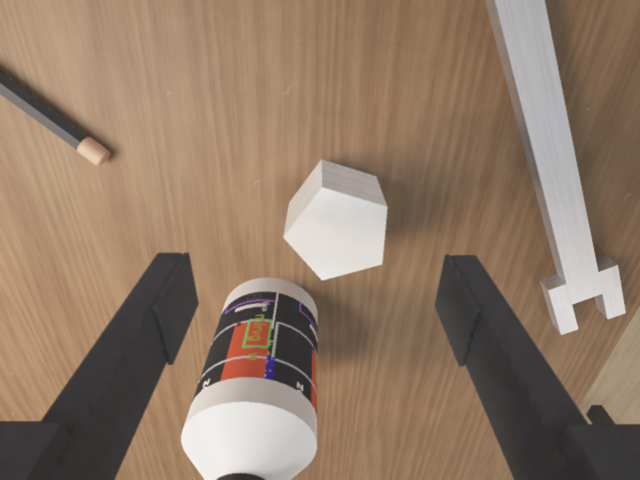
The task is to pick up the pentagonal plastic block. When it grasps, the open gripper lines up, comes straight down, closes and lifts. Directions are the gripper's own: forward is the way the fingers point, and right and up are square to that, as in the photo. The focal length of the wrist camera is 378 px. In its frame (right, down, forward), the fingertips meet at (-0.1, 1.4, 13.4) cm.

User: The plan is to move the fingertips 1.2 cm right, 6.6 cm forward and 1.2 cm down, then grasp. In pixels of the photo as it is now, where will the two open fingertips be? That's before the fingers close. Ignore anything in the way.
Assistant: (256, 222) and (422, 224)

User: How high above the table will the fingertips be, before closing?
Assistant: 3.0 cm

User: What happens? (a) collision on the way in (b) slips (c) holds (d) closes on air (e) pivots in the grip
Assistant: c
